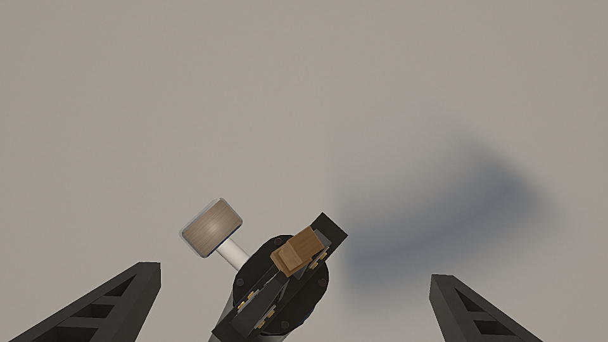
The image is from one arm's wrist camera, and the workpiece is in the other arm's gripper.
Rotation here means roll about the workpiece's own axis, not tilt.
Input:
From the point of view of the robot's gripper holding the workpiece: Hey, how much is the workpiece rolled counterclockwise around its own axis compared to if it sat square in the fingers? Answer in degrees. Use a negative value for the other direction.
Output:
13
